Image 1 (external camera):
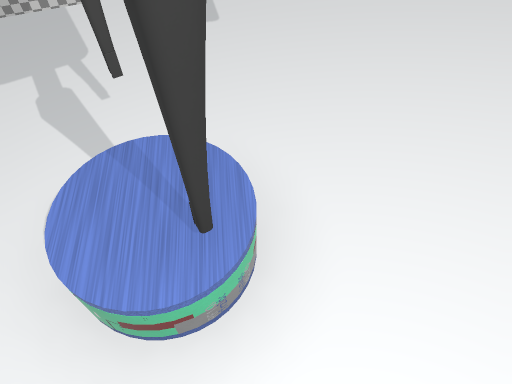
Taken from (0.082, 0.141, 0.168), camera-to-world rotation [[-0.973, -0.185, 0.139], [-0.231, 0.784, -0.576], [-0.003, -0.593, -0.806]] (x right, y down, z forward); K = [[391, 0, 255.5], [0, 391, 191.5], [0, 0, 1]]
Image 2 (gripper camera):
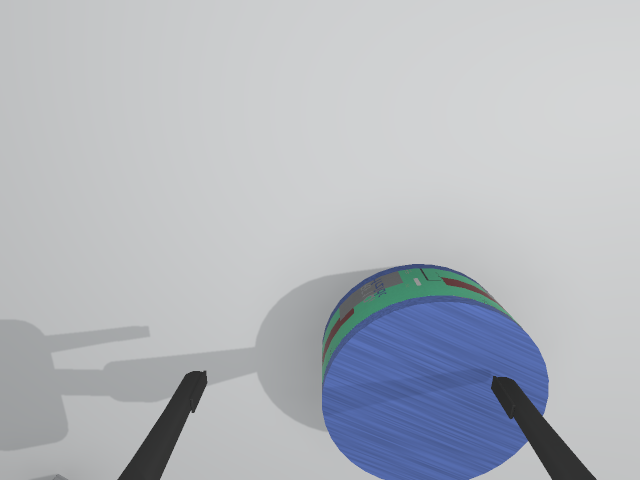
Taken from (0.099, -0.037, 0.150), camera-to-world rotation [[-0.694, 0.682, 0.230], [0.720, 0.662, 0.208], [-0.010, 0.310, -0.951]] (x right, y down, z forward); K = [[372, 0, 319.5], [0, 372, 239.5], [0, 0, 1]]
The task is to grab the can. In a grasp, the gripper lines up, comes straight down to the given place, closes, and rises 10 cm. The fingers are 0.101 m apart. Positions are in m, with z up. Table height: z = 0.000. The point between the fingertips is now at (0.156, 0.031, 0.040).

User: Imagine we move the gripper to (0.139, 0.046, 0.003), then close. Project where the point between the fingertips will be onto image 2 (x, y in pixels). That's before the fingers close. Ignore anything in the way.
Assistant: (395, 322)

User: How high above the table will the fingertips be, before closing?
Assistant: 0.003 m

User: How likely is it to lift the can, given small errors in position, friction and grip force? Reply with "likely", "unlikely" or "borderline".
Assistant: borderline

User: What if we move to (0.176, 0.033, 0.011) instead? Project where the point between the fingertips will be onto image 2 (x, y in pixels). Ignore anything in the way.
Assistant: (316, 365)

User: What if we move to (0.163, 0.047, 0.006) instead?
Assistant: (357, 359)

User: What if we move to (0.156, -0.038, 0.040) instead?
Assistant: (196, 252)

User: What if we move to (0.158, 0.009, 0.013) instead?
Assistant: (303, 307)

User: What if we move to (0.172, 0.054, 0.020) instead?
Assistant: (357, 401)

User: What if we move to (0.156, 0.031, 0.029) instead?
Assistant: (347, 359)
